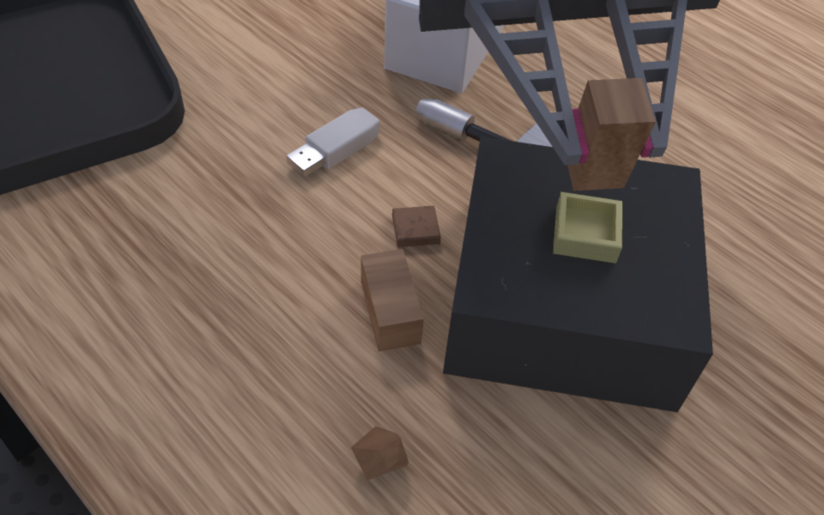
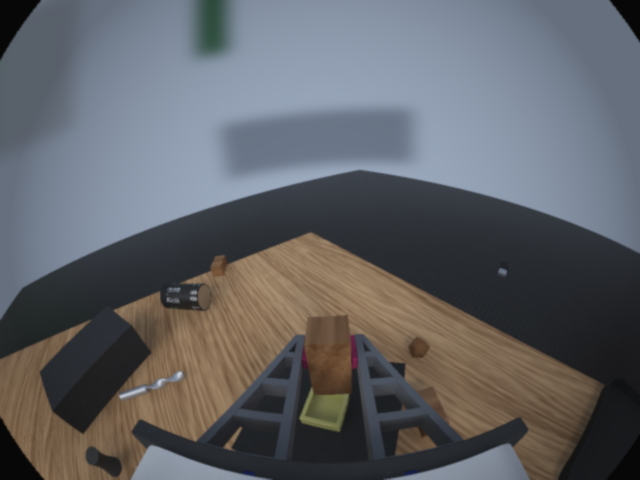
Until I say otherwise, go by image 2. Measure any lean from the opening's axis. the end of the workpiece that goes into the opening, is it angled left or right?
left

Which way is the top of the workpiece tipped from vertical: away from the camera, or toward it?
away

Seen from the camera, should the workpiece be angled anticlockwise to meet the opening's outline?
No

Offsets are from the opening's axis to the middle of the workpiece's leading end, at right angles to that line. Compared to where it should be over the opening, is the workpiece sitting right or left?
right

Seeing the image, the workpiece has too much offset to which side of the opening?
The right

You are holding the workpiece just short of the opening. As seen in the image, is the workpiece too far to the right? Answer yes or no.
Yes

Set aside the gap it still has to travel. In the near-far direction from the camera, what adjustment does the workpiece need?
Move it nearer the camera.
